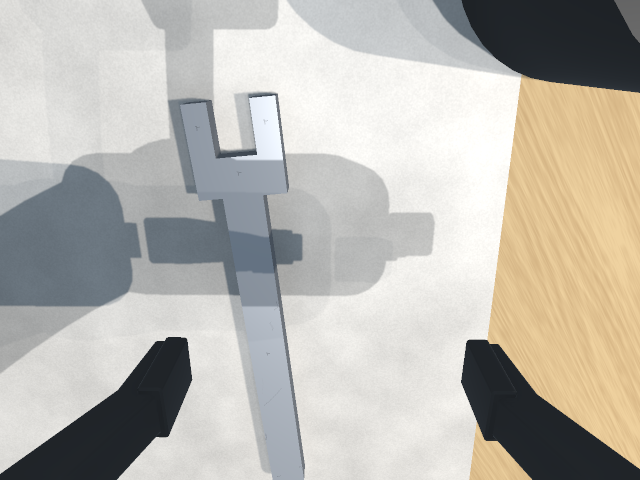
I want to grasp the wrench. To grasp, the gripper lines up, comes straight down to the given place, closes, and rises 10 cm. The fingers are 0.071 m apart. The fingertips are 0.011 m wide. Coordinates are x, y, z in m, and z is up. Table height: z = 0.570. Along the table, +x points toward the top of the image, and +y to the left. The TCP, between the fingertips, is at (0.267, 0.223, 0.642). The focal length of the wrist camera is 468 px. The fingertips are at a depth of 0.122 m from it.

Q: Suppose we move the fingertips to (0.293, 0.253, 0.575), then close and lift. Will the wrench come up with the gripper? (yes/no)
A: yes

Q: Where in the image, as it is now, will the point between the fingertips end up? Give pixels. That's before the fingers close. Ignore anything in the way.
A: (245, 192)
